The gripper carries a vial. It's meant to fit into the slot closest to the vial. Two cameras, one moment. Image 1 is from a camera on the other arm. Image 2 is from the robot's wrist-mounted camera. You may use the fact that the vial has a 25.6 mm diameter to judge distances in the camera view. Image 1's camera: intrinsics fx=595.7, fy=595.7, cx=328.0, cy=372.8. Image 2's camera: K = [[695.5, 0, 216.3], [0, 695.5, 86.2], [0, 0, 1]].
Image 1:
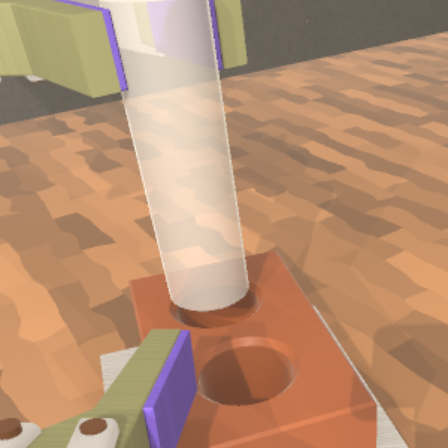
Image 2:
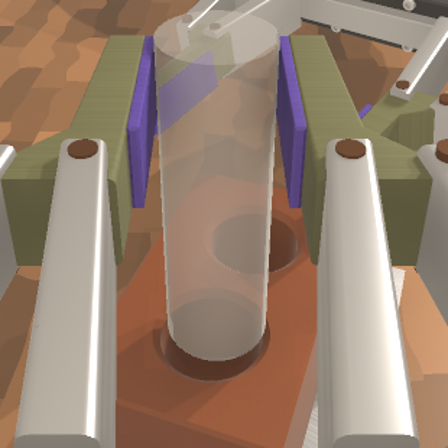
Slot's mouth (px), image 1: [216, 301]
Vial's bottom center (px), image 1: [210, 291]
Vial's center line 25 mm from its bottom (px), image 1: [196, 220]
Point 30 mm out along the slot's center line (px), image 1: [201, 216]
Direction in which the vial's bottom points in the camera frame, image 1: [0.04, 0.77, 0.63]
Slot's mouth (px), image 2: [211, 331]
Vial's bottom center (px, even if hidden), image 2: [216, 322]
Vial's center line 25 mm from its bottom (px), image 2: [216, 250]
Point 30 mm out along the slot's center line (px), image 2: [210, 246]
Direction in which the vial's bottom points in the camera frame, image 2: [0.00, 0.87, 0.50]
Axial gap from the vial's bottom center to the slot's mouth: 4.0 mm
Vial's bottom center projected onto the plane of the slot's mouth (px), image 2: [216, 333]
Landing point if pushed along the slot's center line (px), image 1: [212, 302]
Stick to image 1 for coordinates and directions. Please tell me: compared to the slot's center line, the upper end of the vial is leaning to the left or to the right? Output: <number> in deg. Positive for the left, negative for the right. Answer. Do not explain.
0
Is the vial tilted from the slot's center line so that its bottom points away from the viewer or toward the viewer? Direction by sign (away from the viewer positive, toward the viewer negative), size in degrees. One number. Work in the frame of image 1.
0
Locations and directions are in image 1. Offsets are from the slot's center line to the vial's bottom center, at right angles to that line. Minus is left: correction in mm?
1.5 mm
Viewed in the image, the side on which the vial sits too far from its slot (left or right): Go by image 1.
Left
